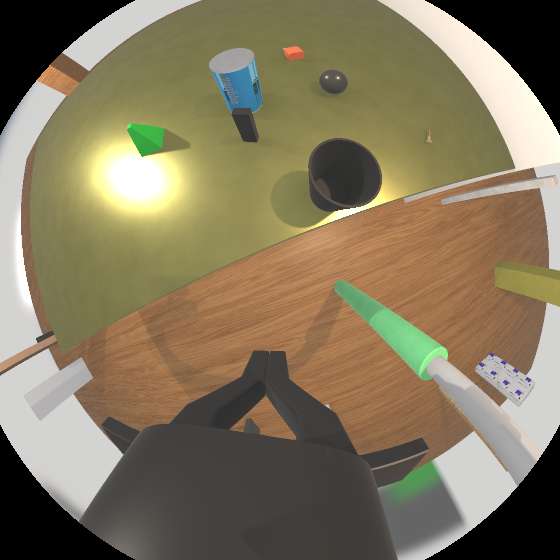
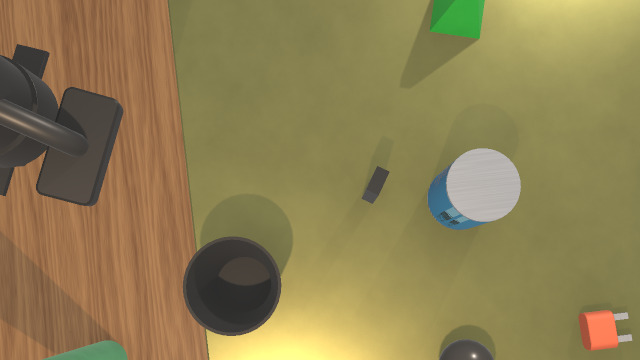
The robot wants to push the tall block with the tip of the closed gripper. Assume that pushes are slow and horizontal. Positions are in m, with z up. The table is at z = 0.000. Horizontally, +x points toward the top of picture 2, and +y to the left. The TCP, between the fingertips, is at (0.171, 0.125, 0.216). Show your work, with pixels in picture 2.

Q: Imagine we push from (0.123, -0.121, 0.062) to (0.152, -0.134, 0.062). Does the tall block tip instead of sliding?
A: Center of mass: (374, 185)
Path: (360, 216) to (374, 187)
The push is 0.062 m up, and the edge of the base is 0.012 m past the center of mass.
Tipping takes table friction over about 0.2, and most tables have more.
Answer: Yes.
